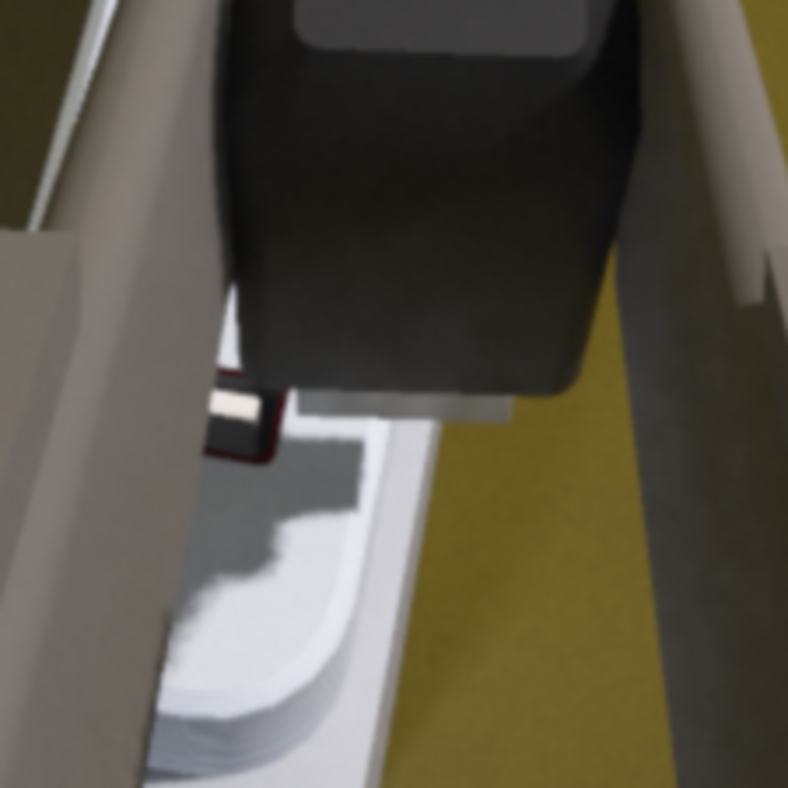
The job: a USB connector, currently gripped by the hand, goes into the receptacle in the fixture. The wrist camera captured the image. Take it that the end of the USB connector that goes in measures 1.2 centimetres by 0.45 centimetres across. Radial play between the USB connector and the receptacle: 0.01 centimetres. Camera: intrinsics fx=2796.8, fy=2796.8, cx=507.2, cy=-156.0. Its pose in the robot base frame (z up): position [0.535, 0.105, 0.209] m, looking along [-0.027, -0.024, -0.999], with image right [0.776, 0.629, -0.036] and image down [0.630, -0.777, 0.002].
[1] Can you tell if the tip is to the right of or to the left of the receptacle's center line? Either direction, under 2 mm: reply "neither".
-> right
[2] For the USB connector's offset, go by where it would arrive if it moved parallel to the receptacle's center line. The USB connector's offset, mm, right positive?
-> 13.3 mm
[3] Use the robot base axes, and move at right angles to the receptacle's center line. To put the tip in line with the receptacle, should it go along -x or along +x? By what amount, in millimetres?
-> -x, 12.5 mm
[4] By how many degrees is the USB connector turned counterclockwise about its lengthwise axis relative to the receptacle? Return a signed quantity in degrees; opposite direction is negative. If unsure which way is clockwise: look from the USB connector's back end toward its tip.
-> 9
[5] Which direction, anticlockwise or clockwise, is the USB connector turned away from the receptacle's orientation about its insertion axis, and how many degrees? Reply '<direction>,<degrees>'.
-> anticlockwise,9
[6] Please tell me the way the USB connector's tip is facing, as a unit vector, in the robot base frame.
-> [0.25, -0.46, -0.85]
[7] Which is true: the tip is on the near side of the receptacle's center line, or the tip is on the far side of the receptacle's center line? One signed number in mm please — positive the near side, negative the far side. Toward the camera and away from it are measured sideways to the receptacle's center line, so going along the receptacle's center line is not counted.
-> 3.8
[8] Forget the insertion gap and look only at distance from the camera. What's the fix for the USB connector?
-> Move it away from the camera.
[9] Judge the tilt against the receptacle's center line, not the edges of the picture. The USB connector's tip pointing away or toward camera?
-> away
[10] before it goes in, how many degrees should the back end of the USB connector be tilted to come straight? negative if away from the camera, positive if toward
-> -3°
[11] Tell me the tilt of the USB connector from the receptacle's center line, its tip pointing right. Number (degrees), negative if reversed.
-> 0
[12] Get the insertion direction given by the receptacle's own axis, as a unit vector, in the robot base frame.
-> [0.27, -0.49, -0.83]
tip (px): (403, 383)
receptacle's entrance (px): (174, 403)
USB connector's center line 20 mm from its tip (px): (416, 246)
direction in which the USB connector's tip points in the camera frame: [-0.06, 0.51, 0.86]
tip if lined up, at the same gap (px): (167, 323)
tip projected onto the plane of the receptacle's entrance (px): (397, 460)
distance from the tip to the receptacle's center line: 13.8 mm
